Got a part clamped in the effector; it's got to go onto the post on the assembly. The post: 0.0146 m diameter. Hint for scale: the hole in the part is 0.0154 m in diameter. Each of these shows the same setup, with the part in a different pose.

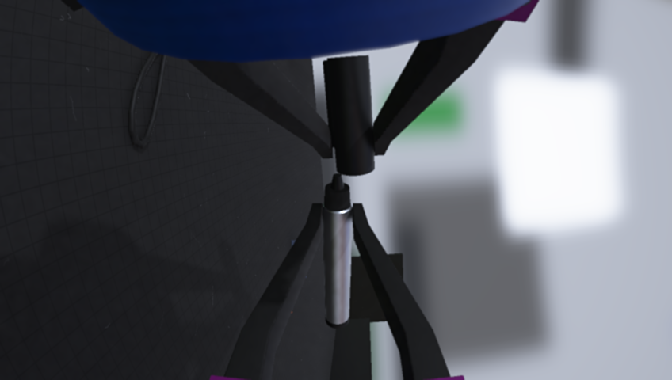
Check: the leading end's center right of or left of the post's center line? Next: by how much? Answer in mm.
right, 9 mm

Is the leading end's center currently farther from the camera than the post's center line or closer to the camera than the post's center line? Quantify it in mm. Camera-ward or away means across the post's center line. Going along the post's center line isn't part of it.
closer, 9 mm

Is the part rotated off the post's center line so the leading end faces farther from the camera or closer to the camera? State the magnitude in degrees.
closer, 3°

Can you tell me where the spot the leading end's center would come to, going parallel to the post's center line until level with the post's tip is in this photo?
(355, 182)

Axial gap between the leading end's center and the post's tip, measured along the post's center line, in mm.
7 mm

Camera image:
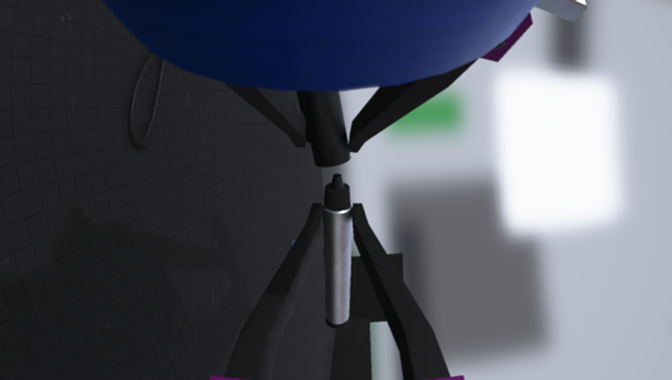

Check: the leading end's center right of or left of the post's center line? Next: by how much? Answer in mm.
left, 2 mm

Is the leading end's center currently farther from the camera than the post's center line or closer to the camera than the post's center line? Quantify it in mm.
farther, 1 mm

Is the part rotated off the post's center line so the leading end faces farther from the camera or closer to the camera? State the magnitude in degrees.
closer, 5°

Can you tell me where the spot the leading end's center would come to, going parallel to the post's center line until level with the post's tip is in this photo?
(332, 174)

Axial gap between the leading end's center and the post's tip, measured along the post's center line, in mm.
8 mm

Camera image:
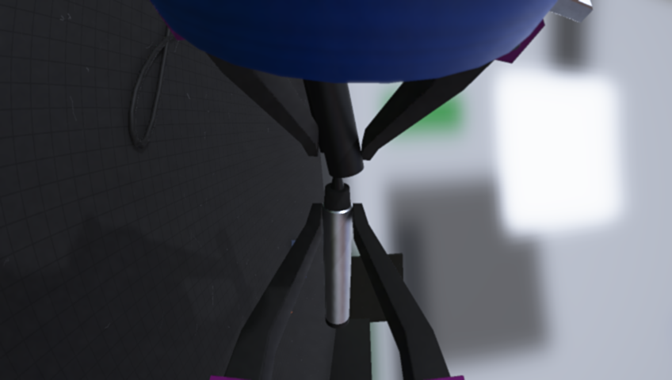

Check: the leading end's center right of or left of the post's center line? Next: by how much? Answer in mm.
right, 5 mm

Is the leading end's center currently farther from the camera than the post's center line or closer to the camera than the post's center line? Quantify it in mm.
farther, 2 mm

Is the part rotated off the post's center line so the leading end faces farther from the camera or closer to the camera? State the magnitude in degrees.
0°

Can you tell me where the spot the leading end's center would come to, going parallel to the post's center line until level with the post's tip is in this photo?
(346, 173)

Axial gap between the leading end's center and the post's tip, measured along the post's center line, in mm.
2 mm

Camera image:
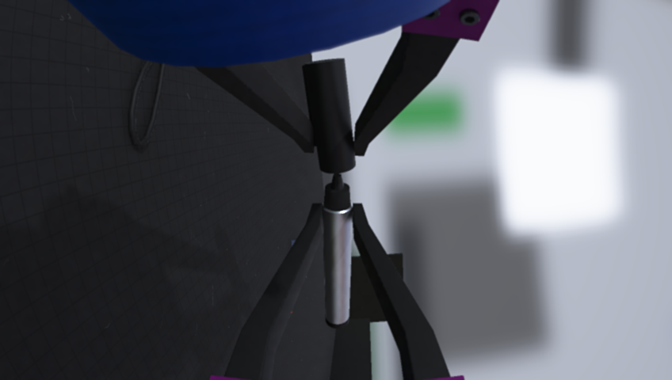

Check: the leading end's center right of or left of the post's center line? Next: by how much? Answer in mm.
0 mm

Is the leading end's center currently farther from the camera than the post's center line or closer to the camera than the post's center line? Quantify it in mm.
0 mm

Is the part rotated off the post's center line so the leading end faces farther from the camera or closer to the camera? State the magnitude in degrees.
closer, 1°

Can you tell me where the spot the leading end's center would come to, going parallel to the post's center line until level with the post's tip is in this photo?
(337, 175)

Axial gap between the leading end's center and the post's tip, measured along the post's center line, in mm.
5 mm

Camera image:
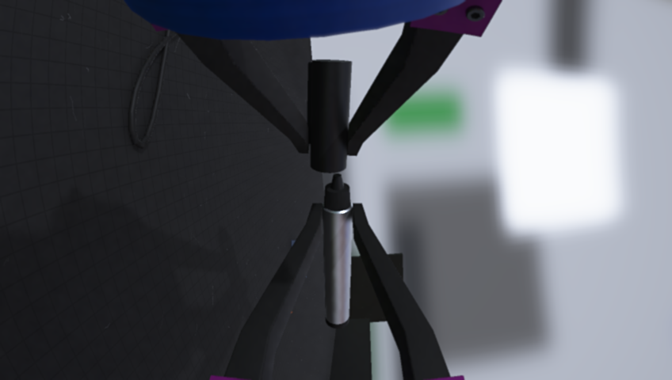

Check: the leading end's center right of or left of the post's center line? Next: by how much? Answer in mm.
left, 5 mm

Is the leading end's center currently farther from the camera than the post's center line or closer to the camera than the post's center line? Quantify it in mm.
farther, 1 mm

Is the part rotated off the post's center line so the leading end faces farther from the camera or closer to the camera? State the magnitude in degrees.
closer, 1°

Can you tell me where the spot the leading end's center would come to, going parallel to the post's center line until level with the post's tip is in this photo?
(328, 174)

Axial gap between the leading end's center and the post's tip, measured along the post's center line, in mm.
4 mm

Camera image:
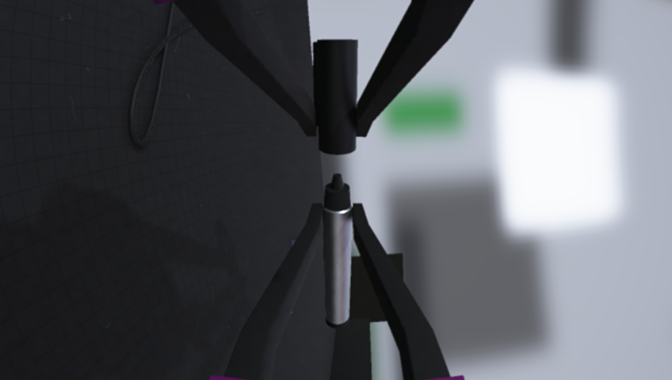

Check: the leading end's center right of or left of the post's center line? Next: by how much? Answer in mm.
0 mm

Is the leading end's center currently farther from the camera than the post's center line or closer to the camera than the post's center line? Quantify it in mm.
0 mm

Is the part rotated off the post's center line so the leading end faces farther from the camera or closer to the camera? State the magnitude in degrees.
0°

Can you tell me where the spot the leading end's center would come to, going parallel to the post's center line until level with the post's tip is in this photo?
(337, 175)

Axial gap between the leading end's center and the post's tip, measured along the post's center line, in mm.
15 mm

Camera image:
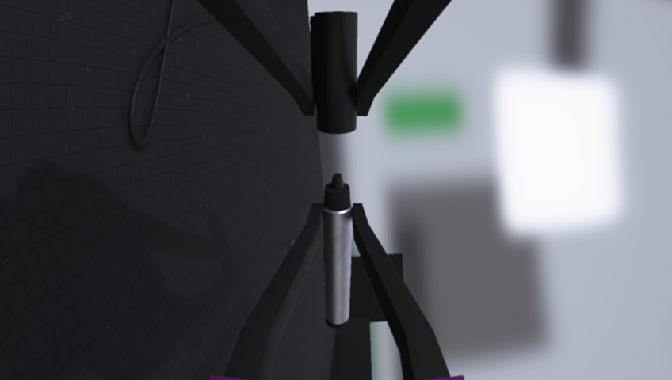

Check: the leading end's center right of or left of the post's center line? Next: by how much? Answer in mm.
0 mm

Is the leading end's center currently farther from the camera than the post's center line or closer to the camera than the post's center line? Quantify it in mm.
closer, 6 mm

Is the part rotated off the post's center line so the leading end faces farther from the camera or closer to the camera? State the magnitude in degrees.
0°

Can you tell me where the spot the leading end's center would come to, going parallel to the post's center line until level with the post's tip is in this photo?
(336, 179)

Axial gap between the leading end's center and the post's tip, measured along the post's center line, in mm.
27 mm

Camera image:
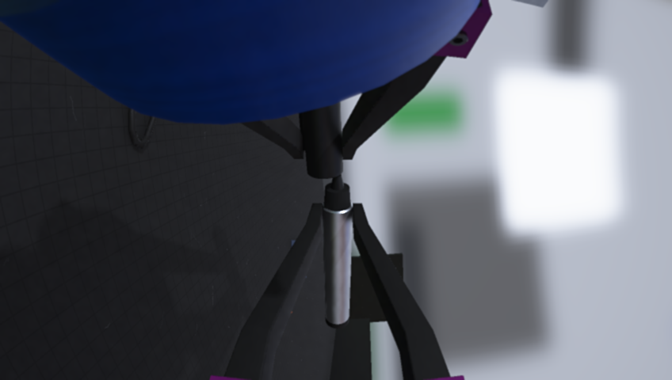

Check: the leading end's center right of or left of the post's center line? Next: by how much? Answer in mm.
left, 6 mm

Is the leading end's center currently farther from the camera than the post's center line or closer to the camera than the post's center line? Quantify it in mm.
farther, 1 mm

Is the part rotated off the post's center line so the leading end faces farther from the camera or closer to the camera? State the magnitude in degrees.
farther, 1°

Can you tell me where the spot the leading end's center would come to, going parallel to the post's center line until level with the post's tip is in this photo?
(325, 174)

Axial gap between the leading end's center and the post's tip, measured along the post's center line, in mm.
2 mm
